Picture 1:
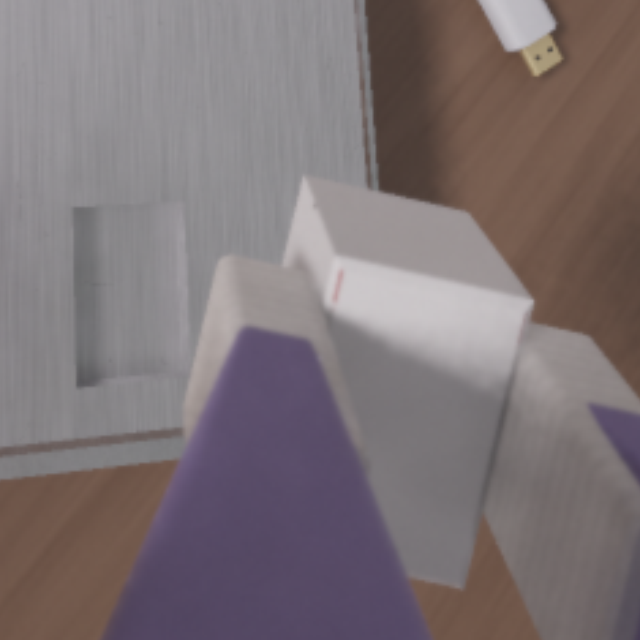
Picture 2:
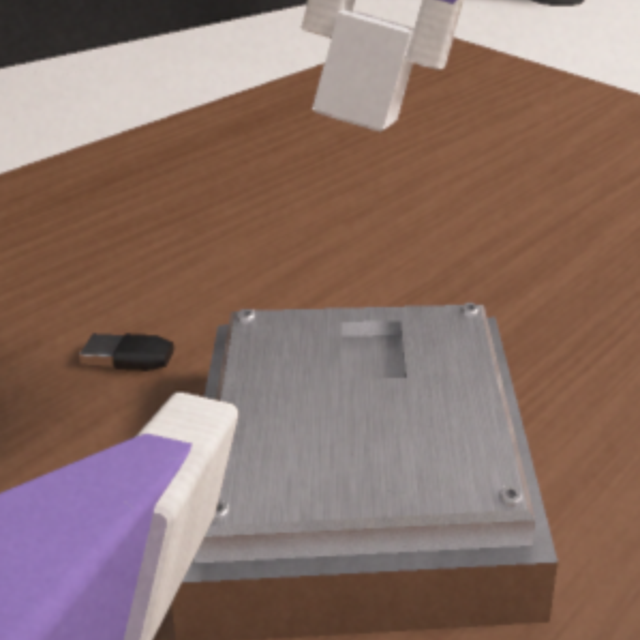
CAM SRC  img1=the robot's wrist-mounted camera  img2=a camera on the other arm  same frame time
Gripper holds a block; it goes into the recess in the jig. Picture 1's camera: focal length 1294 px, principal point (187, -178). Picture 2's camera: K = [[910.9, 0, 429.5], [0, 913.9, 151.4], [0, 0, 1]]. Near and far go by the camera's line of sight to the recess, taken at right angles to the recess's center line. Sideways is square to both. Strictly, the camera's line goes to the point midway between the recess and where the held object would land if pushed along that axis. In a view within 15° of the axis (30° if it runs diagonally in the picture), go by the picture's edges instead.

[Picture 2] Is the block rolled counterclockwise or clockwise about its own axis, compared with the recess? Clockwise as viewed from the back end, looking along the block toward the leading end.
Clockwise
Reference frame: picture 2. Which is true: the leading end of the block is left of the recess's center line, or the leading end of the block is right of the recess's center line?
Left
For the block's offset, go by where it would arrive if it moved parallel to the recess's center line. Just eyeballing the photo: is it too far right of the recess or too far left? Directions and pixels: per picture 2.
It's too far left.
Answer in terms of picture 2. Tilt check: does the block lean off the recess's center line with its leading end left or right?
Left
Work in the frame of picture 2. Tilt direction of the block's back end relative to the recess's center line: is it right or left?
Right
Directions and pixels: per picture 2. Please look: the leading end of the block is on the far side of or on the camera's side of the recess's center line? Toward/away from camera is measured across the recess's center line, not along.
Camera's side
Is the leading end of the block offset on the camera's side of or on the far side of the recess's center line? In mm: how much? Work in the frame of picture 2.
5.1 mm to the camera's side
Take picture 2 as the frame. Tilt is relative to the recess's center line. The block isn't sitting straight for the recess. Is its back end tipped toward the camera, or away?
Away
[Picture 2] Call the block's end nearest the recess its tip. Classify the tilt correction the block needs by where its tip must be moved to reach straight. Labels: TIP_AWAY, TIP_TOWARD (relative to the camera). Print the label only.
TIP_AWAY
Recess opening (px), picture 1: (131, 291)
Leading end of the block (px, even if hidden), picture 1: (356, 310)
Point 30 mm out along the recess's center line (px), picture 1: (184, 312)
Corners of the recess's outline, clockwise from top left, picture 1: (72, 207), (183, 201), (190, 376), (76, 388)
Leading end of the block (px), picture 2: (356, 117)
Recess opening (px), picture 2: (372, 348)
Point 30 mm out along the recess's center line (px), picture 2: (372, 266)
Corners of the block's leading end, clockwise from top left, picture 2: (315, 112), (335, 104), (392, 121), (379, 131)
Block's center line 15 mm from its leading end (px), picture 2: (371, 62)
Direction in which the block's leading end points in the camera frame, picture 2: [-0.27, 0.95, 0.15]
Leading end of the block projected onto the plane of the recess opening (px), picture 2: (356, 359)
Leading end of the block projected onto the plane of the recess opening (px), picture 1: (158, 257)
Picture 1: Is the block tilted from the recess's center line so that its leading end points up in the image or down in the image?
Up
